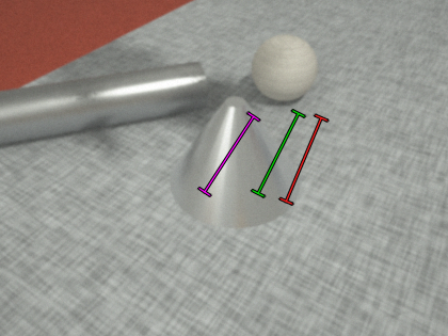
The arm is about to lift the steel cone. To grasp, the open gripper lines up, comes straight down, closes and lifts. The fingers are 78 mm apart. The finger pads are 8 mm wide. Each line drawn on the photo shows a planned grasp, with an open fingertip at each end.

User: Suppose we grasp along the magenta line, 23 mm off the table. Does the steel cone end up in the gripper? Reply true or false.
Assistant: false
